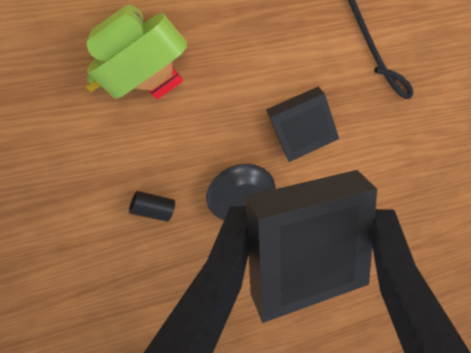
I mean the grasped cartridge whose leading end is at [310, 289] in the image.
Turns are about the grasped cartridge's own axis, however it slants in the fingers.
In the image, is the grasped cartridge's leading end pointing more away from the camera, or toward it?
Away
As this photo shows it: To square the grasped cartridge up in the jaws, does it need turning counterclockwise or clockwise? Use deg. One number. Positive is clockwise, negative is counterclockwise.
25.2
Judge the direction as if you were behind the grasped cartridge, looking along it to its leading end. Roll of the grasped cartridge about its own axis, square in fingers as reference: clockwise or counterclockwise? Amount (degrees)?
25.2 degrees counterclockwise
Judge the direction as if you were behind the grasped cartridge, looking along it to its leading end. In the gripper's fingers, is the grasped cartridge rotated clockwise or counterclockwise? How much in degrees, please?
25.2 degrees counterclockwise
